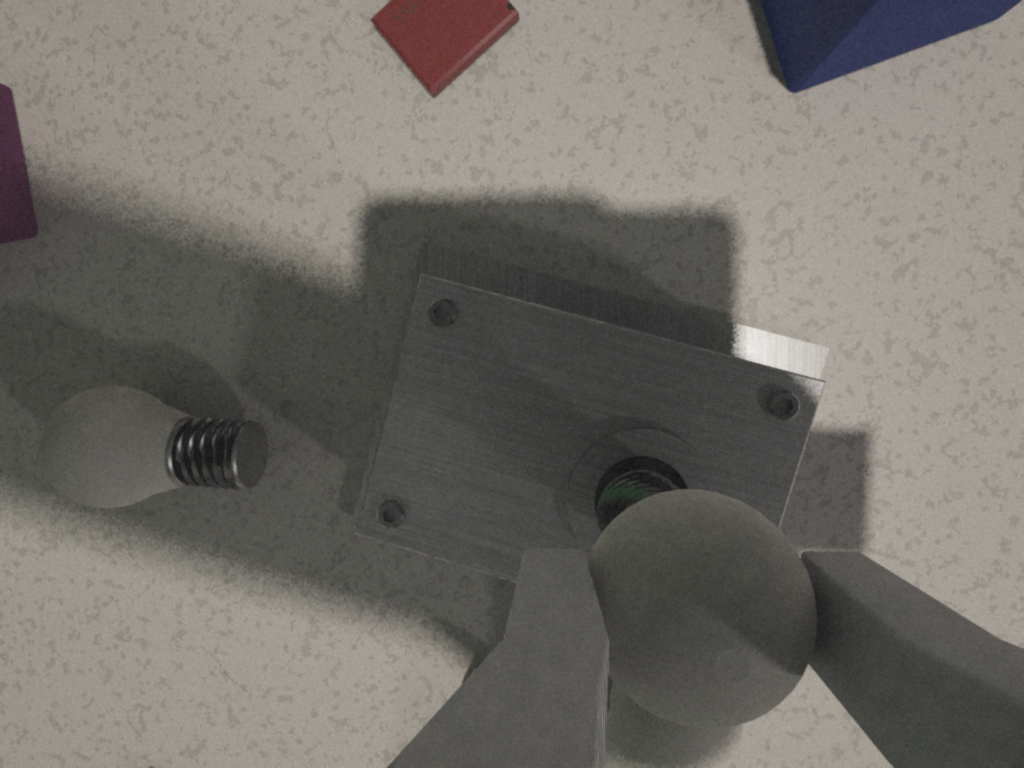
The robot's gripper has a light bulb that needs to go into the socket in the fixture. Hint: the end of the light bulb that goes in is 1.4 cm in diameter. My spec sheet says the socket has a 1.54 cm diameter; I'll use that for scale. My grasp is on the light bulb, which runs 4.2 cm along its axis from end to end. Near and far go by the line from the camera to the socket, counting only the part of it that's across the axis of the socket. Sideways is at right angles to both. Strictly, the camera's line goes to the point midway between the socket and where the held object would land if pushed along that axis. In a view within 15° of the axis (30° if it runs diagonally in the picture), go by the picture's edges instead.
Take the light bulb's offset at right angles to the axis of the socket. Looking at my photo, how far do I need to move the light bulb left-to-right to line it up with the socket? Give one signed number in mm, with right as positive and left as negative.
+0.8 mm
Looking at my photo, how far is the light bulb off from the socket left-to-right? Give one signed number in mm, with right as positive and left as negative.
-0.8 mm
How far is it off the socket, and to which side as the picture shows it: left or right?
0.8 mm to the left
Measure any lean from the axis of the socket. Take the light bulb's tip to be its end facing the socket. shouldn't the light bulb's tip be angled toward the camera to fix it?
no
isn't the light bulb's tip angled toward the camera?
yes
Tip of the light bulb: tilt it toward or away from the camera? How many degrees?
Away, 6°
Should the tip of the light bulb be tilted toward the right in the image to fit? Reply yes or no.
yes
